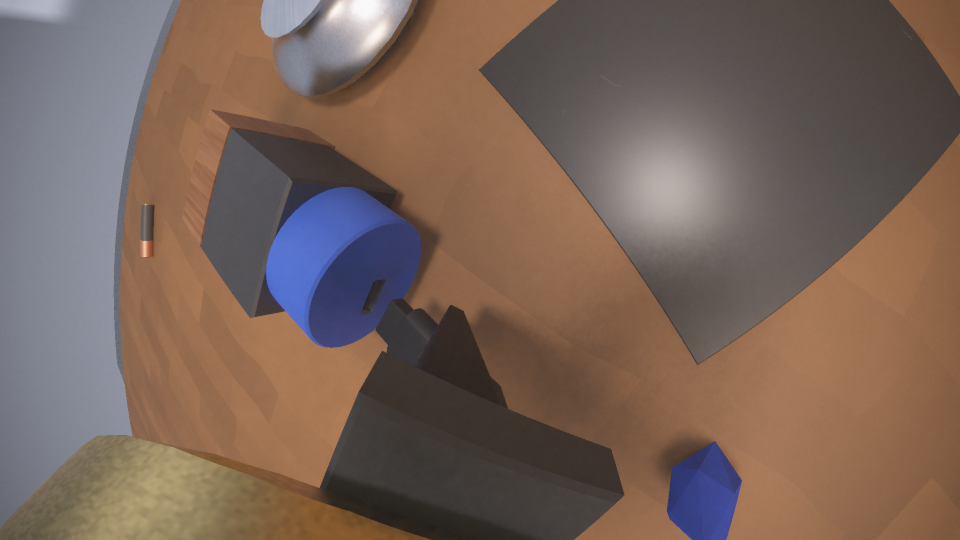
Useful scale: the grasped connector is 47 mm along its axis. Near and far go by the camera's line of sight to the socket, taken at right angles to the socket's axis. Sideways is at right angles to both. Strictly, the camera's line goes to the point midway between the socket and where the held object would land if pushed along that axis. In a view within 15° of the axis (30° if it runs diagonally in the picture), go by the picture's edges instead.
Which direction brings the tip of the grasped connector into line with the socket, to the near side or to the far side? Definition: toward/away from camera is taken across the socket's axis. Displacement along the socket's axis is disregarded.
Near side
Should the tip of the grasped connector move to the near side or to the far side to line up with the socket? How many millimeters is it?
2.0 mm to the near side
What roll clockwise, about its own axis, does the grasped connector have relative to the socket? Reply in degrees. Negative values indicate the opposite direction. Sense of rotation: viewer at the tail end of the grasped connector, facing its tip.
0.0
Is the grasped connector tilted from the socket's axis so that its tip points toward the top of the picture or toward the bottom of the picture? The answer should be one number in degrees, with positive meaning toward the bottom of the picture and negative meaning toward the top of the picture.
-6.4
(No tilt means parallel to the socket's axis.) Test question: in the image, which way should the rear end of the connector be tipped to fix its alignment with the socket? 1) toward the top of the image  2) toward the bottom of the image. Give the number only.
1
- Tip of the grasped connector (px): (388, 314)
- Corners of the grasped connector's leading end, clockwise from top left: (391, 299), (403, 297), (386, 328), (374, 331)
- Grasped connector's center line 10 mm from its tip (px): (408, 336)
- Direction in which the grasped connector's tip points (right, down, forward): [-0.69, -0.61, 0.39]
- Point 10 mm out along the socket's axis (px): (394, 316)
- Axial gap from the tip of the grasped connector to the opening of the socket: 7.2 mm
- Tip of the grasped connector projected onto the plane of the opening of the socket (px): (373, 301)
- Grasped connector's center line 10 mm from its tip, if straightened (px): (411, 333)
